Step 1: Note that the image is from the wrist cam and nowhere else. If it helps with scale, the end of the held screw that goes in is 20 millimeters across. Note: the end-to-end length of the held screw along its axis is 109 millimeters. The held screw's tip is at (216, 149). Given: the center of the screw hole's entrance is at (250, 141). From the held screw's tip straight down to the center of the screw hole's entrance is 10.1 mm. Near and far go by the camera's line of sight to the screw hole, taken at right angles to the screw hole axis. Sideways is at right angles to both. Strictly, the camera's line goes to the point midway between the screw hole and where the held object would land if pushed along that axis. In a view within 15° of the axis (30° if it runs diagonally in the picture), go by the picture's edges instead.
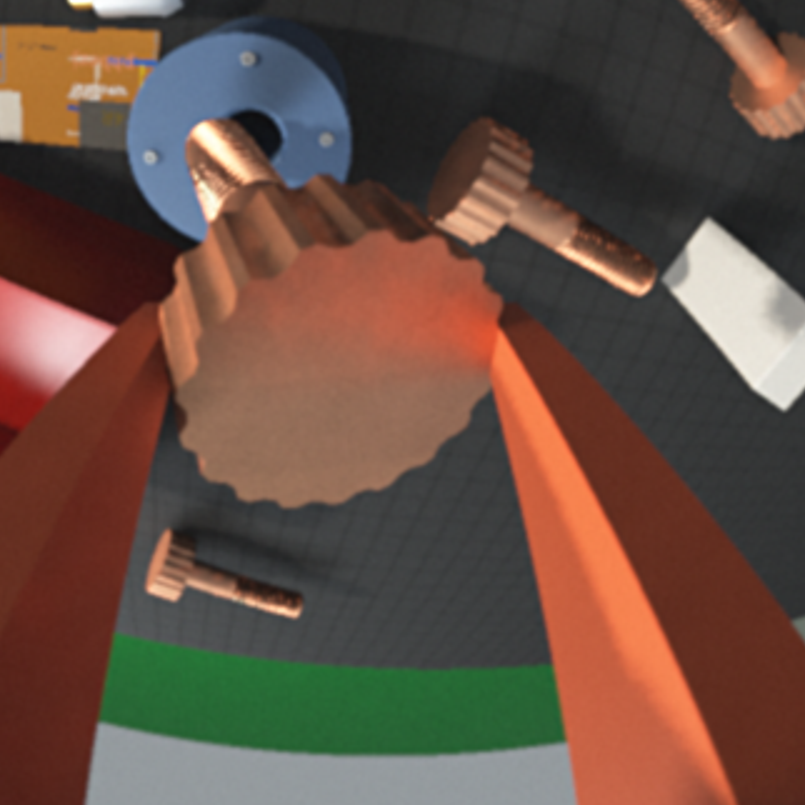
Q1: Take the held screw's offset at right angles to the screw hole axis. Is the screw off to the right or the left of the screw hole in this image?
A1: The left

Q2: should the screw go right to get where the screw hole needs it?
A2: yes

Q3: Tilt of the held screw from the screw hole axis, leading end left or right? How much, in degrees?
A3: Left, 18 deg
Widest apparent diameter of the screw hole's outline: 65 px
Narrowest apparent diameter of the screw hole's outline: 62 px
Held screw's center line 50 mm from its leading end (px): (254, 217)
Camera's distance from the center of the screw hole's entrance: 18.1 cm
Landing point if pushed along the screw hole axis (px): (222, 139)
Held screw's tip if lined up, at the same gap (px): (245, 151)
